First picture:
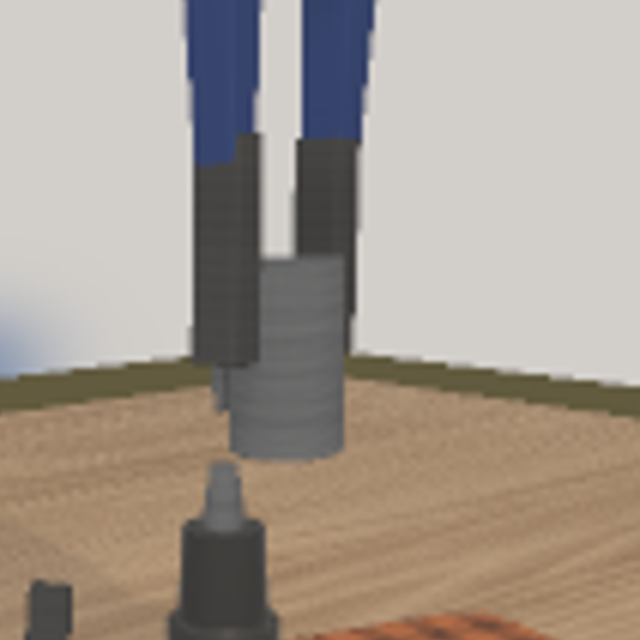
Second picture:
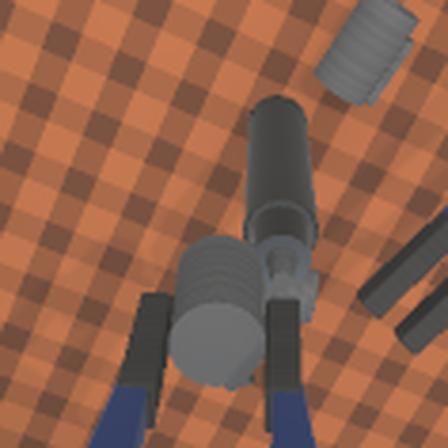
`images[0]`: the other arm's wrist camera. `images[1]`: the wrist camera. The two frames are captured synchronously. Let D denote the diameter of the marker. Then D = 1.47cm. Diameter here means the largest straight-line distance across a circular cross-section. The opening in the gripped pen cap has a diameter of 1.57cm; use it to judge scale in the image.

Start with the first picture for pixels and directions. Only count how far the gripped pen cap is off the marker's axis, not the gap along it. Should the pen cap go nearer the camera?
Yes

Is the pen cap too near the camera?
No

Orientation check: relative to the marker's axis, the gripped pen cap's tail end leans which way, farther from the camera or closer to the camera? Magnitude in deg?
1.2 deg closer

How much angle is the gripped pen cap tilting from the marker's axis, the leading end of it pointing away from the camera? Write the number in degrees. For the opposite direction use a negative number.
1.2

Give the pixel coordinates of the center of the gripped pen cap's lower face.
(285, 449)

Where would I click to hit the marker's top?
(223, 463)

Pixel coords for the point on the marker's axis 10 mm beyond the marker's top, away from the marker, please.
(224, 400)

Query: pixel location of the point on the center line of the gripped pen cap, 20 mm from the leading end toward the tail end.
(285, 327)

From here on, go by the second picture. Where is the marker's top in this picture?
(282, 281)

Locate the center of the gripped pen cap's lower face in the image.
(220, 272)

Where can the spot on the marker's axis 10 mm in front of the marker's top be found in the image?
(283, 302)

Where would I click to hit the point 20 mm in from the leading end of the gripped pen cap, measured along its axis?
(218, 317)

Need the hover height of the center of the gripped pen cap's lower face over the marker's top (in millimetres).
0.4

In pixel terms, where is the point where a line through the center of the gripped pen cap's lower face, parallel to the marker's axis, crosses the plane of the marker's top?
(220, 271)

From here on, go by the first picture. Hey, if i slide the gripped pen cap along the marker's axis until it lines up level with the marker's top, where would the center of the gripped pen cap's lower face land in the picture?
(285, 452)
